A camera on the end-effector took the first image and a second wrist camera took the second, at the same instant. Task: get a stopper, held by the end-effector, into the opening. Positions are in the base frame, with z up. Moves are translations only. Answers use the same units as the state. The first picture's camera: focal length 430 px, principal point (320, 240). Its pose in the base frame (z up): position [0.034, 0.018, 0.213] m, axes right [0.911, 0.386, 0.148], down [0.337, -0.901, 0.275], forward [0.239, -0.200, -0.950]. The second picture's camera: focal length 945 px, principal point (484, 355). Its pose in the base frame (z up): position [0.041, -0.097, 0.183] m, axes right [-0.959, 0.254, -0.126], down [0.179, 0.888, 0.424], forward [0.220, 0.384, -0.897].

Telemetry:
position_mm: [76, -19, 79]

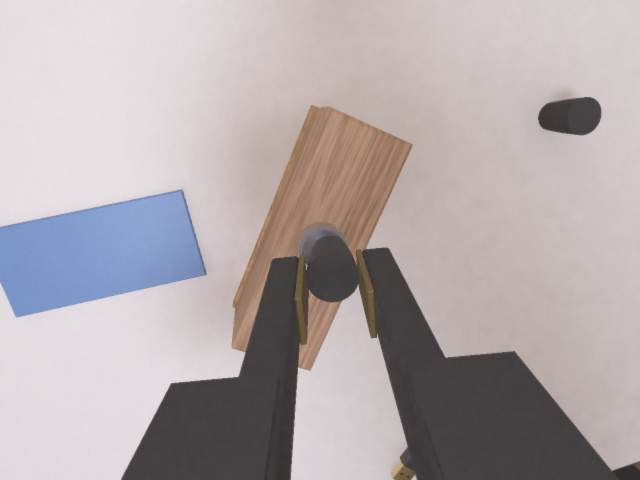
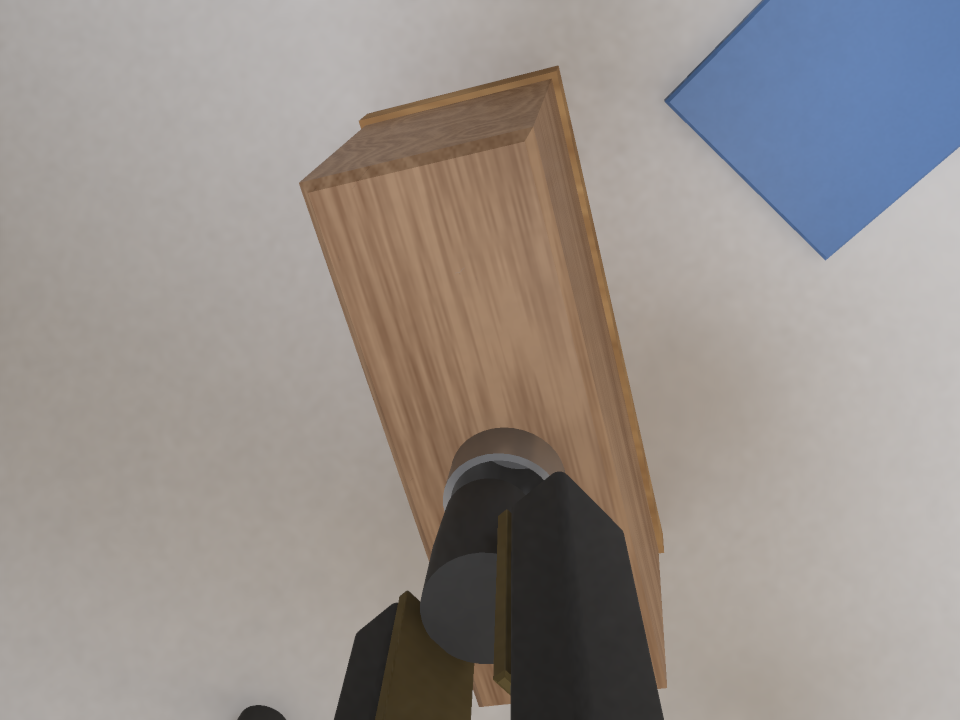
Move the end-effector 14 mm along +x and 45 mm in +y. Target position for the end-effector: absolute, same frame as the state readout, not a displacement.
[90, 26, 79]
